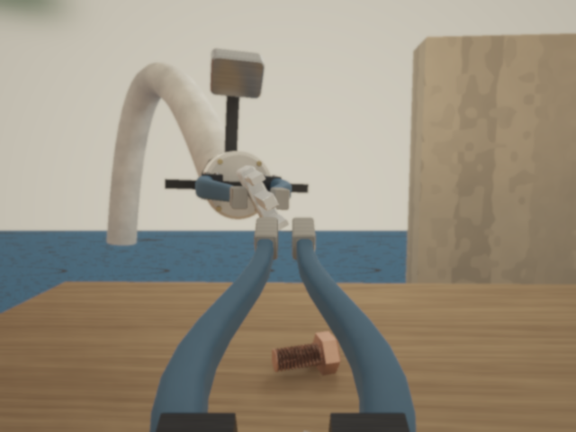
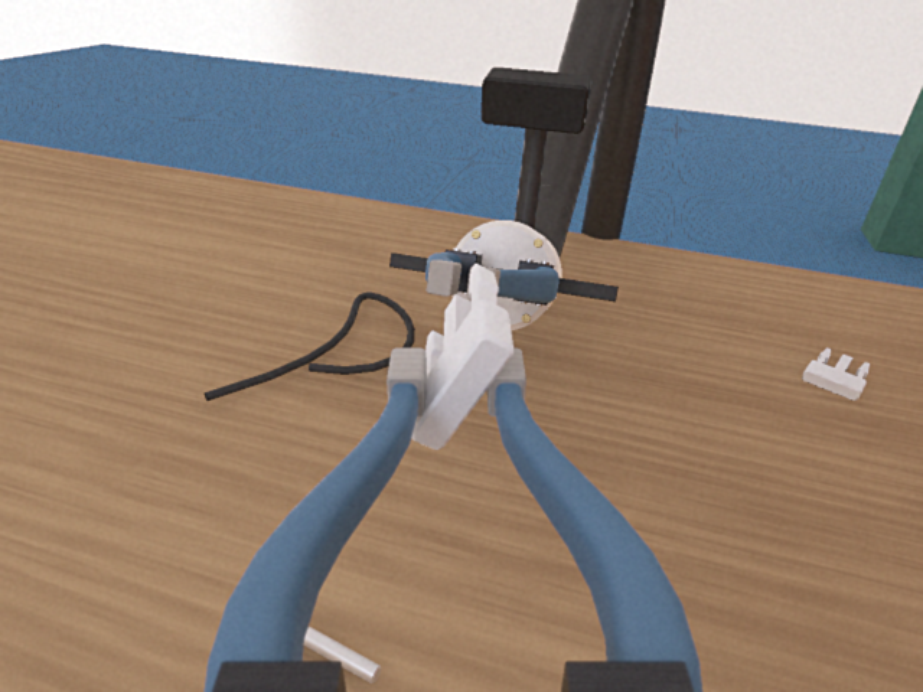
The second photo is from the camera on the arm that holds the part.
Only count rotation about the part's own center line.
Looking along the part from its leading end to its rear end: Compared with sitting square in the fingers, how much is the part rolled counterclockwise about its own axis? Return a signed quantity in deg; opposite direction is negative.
30
